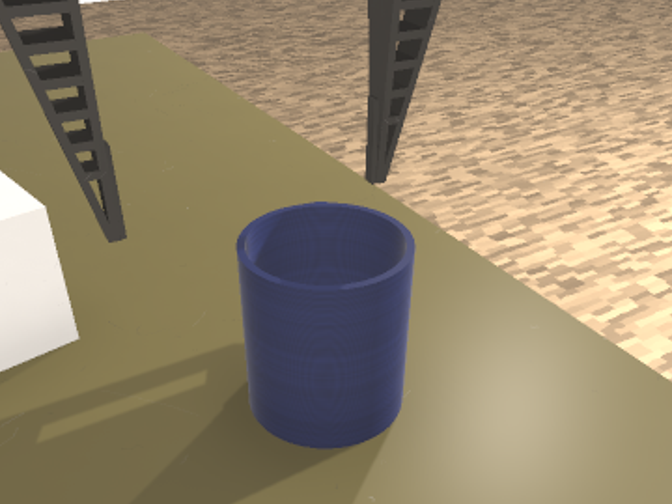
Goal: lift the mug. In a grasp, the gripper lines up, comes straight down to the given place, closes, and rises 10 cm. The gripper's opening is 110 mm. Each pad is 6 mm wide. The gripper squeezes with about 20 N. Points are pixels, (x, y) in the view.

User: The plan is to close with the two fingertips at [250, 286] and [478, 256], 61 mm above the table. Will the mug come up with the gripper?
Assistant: No.
